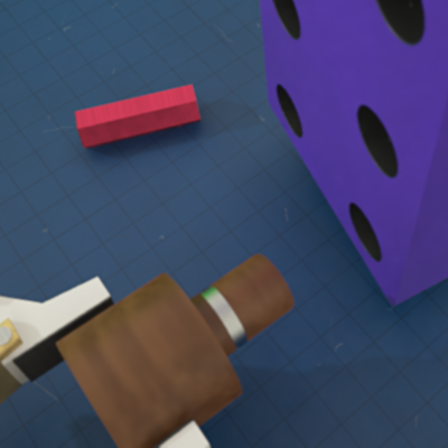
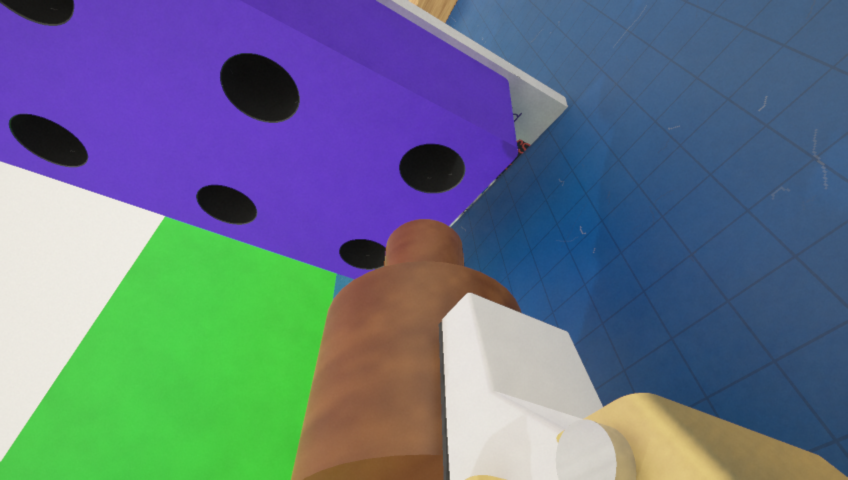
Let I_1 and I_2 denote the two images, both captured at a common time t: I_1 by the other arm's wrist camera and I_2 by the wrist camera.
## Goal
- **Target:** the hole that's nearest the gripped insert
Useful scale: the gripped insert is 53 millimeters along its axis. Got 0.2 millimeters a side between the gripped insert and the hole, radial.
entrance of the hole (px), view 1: (364, 232)
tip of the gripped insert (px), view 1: (275, 280)
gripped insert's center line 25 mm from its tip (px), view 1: (196, 336)
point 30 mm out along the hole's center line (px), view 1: (268, 279)
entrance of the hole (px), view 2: (432, 170)
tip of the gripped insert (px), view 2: (424, 247)
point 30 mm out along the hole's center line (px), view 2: (426, 257)
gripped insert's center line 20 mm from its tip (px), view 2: (424, 316)
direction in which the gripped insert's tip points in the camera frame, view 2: [0.00, -0.66, 0.75]
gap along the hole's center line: 28.7 mm
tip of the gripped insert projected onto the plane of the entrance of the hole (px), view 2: (429, 163)
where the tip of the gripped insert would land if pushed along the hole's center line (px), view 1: (368, 234)

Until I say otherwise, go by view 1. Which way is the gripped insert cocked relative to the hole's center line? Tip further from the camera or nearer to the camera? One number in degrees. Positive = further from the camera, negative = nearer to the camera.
6

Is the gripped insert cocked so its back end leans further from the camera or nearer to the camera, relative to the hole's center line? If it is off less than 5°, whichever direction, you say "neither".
nearer

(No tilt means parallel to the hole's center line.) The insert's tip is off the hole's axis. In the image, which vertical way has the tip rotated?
Up

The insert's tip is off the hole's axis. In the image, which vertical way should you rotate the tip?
Down

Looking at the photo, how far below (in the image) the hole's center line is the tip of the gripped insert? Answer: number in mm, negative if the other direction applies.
0.9

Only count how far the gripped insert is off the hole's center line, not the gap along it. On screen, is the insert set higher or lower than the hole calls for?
lower

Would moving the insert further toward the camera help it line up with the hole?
No

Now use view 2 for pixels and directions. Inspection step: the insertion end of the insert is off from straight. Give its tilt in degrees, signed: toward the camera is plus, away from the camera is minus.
-10°

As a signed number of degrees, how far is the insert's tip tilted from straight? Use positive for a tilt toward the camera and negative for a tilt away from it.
-10°
